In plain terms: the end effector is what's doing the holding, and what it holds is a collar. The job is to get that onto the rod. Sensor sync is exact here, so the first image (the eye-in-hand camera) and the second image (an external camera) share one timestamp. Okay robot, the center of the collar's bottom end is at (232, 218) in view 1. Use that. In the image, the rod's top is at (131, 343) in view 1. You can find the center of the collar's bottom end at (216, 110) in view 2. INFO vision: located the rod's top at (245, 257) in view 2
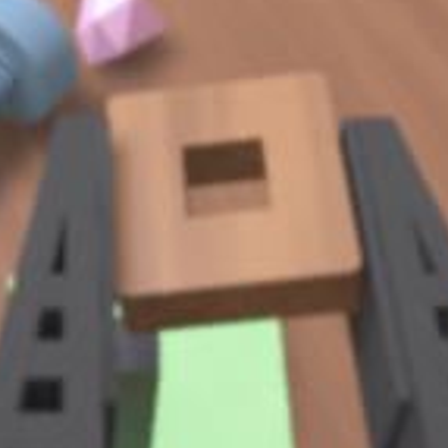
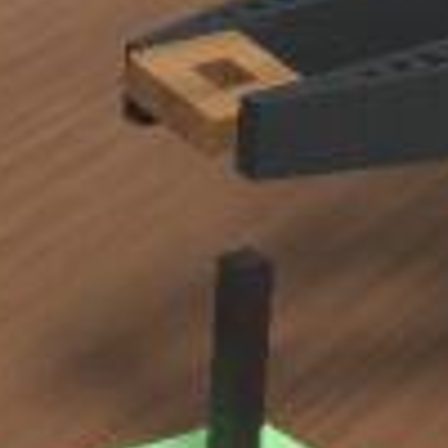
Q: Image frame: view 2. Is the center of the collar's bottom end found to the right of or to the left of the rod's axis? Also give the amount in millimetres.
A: 6 mm left

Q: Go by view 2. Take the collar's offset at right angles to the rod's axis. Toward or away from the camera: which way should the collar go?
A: Toward the camera

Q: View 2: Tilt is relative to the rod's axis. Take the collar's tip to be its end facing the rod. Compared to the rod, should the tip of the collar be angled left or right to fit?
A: Right.

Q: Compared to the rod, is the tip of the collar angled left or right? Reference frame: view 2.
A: Left.

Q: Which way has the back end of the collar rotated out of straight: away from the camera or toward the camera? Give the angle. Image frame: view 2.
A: Toward the camera, 8°

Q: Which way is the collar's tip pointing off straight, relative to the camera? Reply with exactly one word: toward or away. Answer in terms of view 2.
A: away

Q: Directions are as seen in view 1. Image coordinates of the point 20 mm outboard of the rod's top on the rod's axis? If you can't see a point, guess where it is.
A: (139, 241)

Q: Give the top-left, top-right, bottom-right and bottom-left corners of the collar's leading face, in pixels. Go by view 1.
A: (118, 138), (327, 113), (365, 312), (123, 338)

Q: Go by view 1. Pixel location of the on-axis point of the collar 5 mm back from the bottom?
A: (227, 190)

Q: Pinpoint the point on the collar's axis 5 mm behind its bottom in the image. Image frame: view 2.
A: (221, 85)

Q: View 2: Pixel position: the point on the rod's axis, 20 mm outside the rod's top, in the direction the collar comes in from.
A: (252, 148)

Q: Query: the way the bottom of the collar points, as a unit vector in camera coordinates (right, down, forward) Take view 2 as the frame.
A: [-0.11, 0.83, 0.54]

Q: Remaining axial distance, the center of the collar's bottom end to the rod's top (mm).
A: 24 mm

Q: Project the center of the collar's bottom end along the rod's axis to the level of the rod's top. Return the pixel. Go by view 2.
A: (209, 239)

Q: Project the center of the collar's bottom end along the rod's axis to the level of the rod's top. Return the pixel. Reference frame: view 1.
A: (213, 342)
